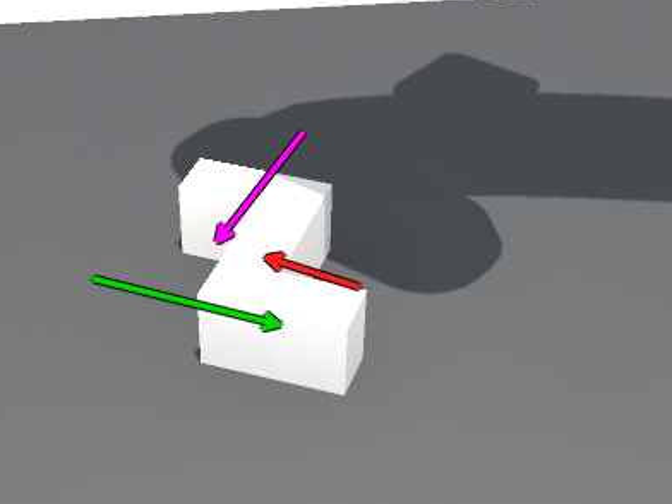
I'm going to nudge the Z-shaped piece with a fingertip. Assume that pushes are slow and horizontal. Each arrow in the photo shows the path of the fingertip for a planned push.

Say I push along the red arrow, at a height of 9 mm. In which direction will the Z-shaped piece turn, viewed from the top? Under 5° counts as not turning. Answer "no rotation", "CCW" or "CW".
CCW

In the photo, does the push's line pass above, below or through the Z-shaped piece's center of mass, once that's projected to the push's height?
Above it

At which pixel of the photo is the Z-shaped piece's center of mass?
(268, 270)

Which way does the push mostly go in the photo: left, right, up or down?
left
